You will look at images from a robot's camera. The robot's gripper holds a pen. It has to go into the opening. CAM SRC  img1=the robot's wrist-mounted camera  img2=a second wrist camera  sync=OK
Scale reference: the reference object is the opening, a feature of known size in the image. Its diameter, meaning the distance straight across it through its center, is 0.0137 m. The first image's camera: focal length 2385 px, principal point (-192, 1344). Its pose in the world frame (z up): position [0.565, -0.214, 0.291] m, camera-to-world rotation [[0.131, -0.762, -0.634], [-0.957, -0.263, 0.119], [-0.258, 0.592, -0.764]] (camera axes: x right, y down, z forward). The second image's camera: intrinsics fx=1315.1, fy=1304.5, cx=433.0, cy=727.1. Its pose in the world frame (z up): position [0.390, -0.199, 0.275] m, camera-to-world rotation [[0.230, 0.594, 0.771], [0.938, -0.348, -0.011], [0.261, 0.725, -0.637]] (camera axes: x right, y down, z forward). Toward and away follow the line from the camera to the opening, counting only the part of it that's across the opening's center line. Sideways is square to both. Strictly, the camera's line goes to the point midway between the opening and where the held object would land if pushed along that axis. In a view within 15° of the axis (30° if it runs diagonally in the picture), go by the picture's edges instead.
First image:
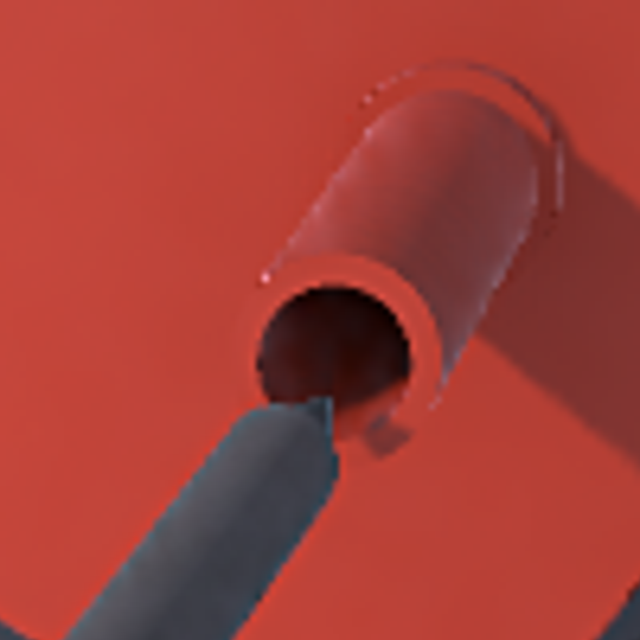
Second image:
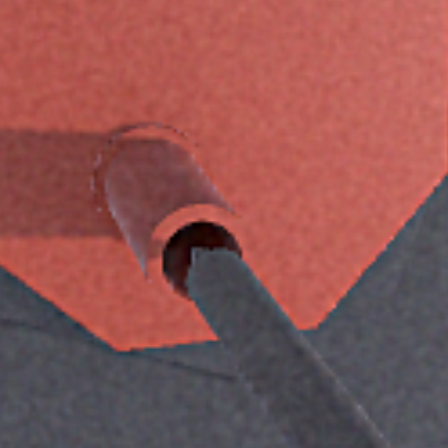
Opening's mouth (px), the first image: (333, 364)
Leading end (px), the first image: (325, 402)
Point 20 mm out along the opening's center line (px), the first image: (273, 460)
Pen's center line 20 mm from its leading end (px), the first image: (261, 489)
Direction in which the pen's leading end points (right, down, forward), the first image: [0.41, -0.62, 0.67]
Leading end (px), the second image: (195, 250)
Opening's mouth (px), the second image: (202, 262)
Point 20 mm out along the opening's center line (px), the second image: (229, 303)
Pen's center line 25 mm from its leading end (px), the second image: (236, 305)
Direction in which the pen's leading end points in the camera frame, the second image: [-0.37, -0.60, 0.71]
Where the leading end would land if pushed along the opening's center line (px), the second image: (194, 247)
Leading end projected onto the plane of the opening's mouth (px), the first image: (329, 396)

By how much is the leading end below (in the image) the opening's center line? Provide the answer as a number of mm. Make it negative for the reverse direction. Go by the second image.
-3

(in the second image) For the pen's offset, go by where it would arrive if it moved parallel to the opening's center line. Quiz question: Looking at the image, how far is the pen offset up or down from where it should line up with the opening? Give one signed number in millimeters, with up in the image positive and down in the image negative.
+3 mm

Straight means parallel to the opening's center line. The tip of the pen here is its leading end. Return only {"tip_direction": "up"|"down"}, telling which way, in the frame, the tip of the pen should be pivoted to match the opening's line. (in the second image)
{"tip_direction": "down"}

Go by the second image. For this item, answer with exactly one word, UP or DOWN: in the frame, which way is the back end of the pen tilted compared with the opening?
DOWN

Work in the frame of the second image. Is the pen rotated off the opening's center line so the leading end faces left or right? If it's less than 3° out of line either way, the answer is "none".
none

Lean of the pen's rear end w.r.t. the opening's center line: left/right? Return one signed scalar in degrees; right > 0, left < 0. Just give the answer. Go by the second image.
2

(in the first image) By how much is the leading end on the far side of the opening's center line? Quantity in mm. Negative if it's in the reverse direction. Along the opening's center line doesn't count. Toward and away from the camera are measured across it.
3

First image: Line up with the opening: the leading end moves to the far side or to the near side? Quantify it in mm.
3 mm to the near side

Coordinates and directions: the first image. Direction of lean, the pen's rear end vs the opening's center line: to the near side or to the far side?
Near side
